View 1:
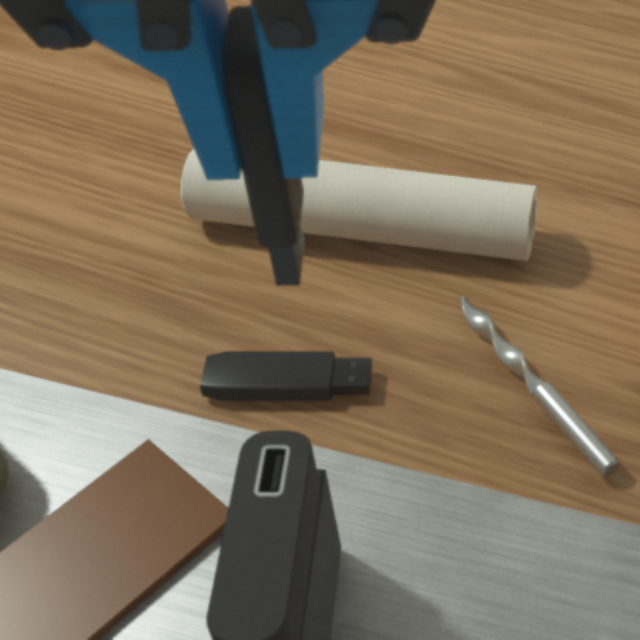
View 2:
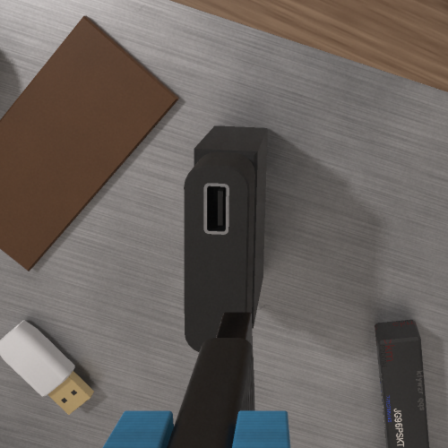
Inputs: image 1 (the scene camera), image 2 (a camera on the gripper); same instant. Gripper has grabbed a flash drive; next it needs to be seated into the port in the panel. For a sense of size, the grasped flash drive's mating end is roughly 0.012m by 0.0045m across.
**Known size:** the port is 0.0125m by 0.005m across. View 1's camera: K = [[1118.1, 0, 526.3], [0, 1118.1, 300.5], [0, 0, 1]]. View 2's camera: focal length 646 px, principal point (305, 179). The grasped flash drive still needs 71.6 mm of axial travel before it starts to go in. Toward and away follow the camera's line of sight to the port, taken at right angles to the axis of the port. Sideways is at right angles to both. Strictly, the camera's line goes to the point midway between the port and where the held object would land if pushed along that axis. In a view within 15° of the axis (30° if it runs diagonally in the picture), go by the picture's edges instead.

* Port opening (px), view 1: (272, 470)
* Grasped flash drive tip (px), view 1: (290, 263)
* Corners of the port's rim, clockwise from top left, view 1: (265, 448), (286, 448), (279, 492), (257, 492)
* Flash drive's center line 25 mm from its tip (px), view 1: (271, 164)
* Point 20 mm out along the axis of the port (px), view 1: (259, 420)
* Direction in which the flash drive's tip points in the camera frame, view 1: [-0.02, 0.67, 0.74]
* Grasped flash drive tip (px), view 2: (238, 346)
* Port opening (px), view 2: (216, 209)
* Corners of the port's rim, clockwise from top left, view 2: (207, 185), (226, 186), (225, 231), (206, 230)
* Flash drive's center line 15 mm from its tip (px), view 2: (226, 400)
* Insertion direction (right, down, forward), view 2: [0.01, -0.25, 0.97]
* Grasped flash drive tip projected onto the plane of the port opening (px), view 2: (269, 213)
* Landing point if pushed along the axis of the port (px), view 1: (331, 472)
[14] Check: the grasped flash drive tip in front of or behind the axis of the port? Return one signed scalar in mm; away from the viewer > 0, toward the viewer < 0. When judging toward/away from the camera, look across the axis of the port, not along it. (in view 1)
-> -4.8
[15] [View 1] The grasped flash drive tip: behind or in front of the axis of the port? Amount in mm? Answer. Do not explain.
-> 4.8 mm in front
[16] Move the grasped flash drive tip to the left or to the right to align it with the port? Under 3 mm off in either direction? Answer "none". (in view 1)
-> Left
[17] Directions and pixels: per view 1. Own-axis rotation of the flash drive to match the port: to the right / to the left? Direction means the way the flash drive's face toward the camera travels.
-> Left
